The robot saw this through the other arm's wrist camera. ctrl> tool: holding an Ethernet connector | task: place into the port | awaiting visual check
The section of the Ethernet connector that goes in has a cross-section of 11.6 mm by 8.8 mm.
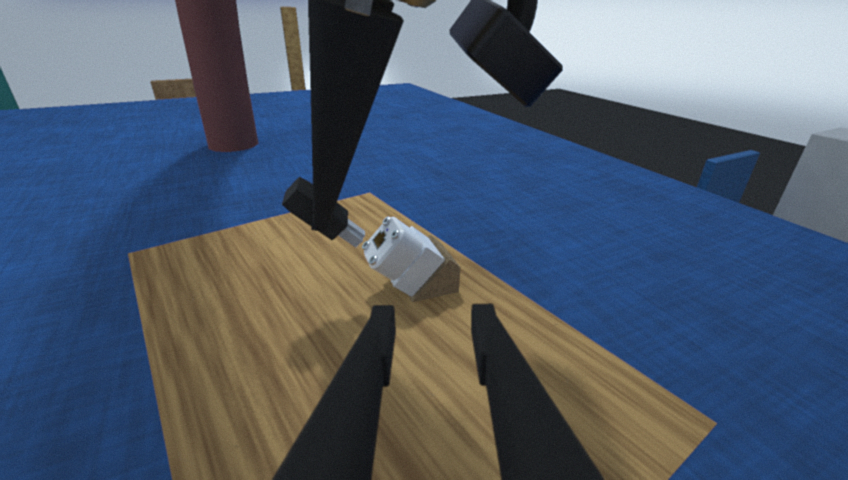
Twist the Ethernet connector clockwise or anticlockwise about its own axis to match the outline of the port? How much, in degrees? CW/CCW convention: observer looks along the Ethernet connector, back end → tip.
anticlockwise, 13°
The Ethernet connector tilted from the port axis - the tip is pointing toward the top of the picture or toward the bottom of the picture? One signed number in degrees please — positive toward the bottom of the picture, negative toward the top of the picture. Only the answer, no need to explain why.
3
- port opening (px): [378, 240]
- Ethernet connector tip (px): [359, 239]
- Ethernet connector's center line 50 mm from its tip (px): [291, 191]
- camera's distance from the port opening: 26.7 cm
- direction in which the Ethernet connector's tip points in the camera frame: [0.68, 0.54, 0.50]
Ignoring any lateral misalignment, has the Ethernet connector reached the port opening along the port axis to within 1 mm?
no
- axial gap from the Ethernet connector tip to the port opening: 12.8 mm
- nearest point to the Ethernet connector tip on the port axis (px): [363, 230]
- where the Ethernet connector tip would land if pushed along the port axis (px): [374, 248]
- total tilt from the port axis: 5°
